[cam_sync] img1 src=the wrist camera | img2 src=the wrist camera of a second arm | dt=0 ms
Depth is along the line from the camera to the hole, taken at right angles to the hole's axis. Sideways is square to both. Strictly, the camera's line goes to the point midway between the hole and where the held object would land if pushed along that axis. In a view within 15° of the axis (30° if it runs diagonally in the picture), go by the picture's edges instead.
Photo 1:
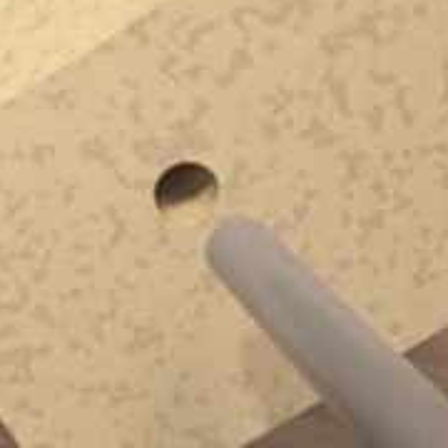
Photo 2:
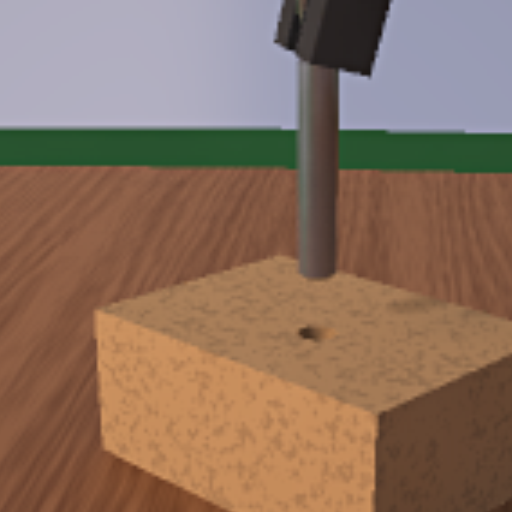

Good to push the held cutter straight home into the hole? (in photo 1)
Yes. It's lined up and straight, so push it straight in.
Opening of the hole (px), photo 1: [186, 192]
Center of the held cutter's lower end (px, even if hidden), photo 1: [236, 246]
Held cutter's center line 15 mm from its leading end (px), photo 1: [336, 351]
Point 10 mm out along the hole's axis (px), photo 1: [236, 245]
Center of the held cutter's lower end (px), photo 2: [317, 275]
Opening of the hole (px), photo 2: [316, 333]
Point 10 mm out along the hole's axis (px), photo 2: [317, 275]
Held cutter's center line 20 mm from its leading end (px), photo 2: [317, 156]
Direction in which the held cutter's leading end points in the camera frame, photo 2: [0.02, 0.95, 0.32]
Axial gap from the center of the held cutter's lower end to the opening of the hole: 10.1 mm
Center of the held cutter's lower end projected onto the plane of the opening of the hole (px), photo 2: [317, 333]
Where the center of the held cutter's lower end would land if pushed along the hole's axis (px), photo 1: [186, 192]
